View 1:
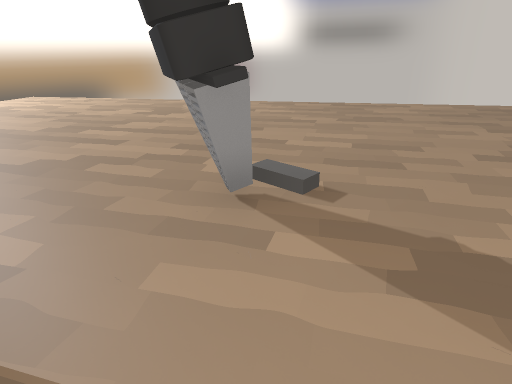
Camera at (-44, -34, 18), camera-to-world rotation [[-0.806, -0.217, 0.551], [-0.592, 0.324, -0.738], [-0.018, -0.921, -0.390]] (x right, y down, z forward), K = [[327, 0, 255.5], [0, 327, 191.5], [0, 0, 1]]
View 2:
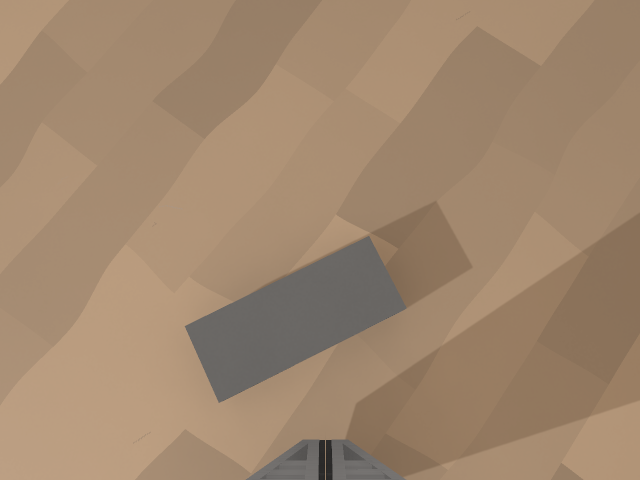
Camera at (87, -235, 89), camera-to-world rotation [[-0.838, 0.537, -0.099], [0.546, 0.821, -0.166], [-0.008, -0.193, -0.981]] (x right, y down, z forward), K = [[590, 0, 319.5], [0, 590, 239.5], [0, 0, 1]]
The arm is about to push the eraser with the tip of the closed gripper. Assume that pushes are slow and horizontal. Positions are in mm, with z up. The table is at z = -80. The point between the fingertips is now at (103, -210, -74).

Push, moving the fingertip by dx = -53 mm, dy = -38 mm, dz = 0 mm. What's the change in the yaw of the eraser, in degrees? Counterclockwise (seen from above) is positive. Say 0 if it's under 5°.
27
